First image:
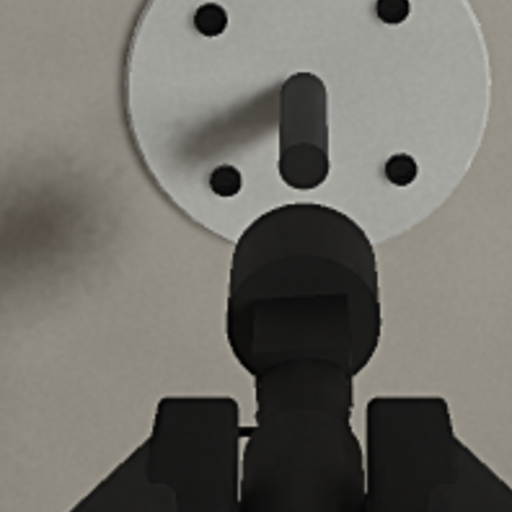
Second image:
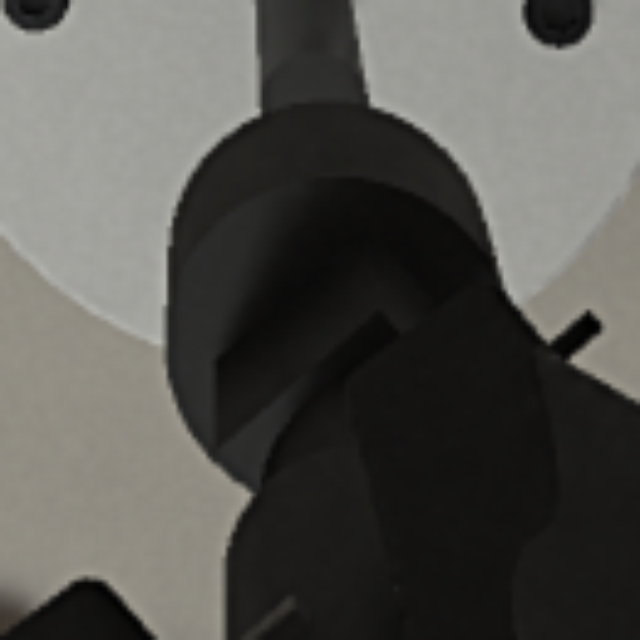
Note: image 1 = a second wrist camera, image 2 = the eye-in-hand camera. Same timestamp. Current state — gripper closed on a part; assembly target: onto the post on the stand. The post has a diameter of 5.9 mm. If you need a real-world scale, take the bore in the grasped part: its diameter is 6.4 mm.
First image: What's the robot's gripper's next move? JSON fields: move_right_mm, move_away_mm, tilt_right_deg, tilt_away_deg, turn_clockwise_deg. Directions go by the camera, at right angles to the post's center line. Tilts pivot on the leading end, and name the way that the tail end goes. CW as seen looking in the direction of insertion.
{"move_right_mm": 0.0, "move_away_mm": -0.2, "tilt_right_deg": 0, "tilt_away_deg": 0, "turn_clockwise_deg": 0}
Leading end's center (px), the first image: [303, 268]
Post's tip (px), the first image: [303, 166]
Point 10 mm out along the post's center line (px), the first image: [303, 199]
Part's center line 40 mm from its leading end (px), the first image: [302, 475]
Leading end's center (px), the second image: [328, 256]
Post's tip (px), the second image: [314, 105]
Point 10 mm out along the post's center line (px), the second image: [319, 155]
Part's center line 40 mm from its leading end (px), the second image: [369, 607]
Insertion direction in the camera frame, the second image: [0.08, -0.10, 0.99]
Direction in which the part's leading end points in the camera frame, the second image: [0.08, -0.10, 0.99]
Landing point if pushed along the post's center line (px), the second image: [312, 101]
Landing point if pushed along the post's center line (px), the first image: [303, 168]
